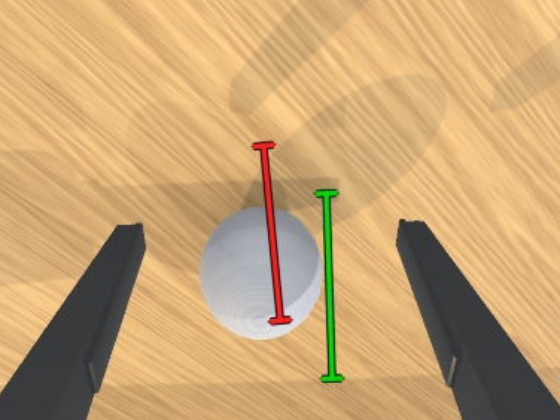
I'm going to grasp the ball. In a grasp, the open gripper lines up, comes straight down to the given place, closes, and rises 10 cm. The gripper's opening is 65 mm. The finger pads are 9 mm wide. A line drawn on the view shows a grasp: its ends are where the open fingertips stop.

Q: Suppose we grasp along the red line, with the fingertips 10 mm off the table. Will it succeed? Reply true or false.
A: true
